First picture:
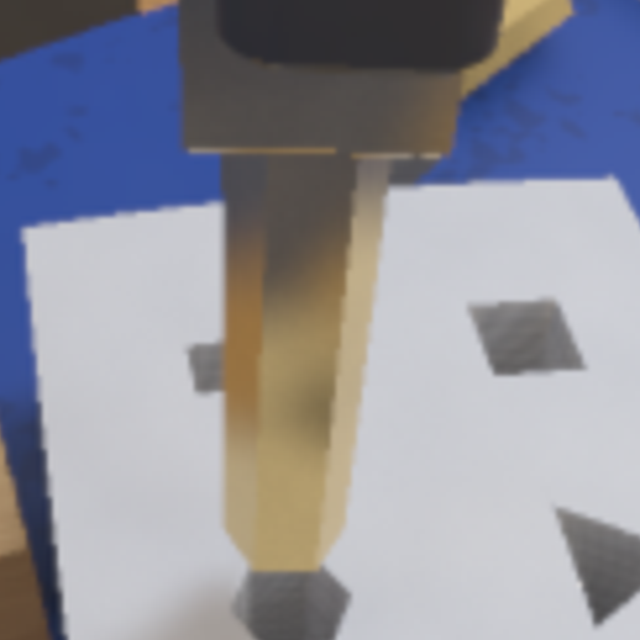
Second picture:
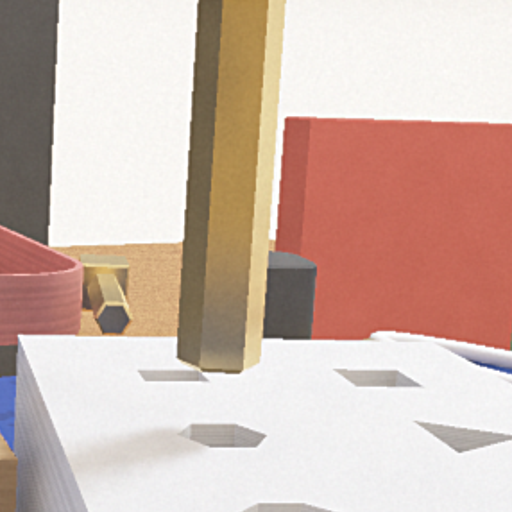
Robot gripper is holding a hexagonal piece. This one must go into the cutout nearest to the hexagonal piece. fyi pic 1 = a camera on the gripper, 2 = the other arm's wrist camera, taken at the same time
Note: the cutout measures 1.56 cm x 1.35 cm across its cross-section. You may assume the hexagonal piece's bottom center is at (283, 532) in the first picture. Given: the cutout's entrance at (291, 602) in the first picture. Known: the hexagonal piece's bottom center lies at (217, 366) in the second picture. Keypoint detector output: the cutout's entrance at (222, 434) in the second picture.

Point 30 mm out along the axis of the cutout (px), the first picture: (303, 449)
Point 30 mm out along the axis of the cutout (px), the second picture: (234, 258)
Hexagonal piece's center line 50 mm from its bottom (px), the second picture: (237, 66)
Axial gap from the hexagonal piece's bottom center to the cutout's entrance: 11.2 mm
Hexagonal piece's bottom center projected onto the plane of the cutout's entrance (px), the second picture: (213, 429)
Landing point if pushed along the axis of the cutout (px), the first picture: (279, 584)
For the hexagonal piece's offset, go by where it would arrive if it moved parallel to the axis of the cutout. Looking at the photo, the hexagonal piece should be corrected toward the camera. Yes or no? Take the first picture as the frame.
Yes
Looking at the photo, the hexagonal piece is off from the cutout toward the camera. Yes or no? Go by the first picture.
No
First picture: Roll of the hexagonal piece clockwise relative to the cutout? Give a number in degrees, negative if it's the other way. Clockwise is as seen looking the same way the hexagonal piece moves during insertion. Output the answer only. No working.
9
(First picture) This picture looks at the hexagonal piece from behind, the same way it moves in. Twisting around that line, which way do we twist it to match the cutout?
Counterclockwise.
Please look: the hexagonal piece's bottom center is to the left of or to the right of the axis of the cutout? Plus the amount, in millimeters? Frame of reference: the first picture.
Left, 1.6 mm
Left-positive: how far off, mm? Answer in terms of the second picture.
1.6 mm
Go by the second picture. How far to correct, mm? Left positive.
-1.6 mm
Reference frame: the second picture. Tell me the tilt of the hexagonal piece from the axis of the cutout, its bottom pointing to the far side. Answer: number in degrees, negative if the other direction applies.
0
